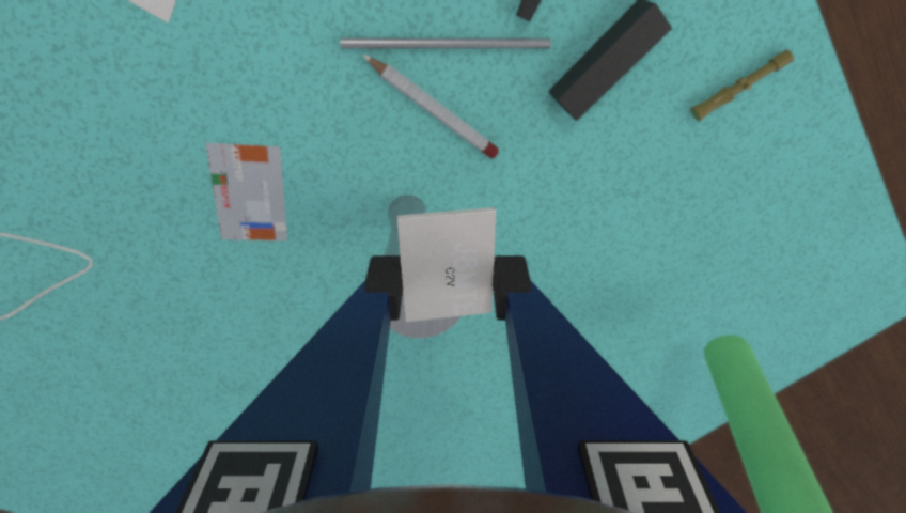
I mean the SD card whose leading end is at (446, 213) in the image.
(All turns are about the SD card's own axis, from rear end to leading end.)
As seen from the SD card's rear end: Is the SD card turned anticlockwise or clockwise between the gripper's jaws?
clockwise

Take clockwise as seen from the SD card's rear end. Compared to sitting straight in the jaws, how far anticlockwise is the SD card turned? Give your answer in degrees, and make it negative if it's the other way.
-9
